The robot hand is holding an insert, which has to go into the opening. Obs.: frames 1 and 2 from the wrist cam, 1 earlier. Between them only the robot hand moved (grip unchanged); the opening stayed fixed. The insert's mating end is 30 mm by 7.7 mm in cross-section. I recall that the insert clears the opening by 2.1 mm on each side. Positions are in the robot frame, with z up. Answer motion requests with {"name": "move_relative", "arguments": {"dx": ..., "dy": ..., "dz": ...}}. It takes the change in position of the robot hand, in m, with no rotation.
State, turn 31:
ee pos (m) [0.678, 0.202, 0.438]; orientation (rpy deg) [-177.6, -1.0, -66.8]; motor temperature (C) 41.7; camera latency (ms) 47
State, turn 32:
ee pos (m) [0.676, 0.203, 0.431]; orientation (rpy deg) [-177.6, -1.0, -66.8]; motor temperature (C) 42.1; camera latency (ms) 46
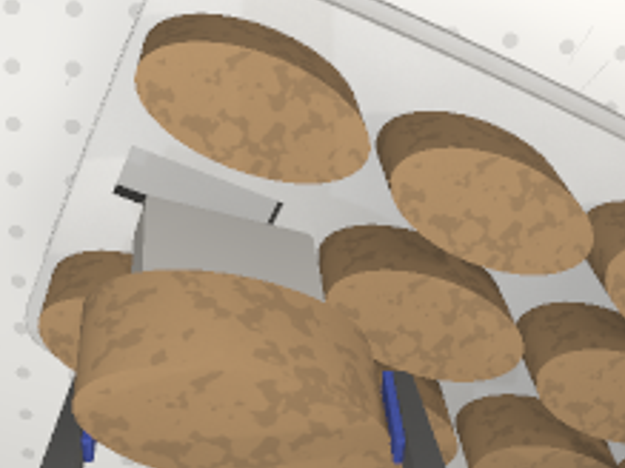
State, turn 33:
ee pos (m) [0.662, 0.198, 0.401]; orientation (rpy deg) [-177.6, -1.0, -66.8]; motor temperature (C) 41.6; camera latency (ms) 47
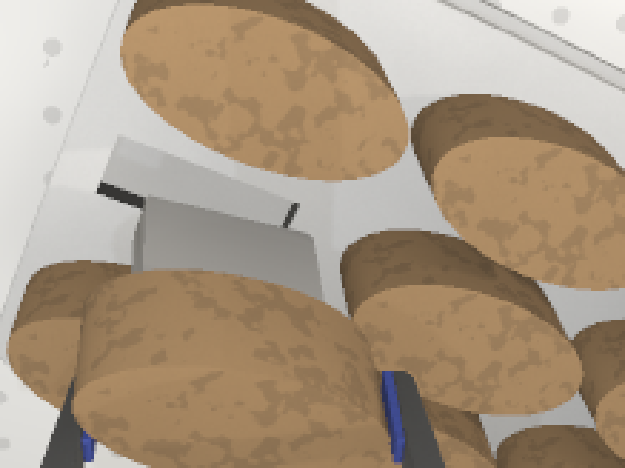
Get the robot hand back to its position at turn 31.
{"name": "move_relative", "arguments": {"dx": 0.016, "dy": 0.004, "dz": 0.037}}

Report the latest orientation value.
[-177.6, -1.0, -66.8]
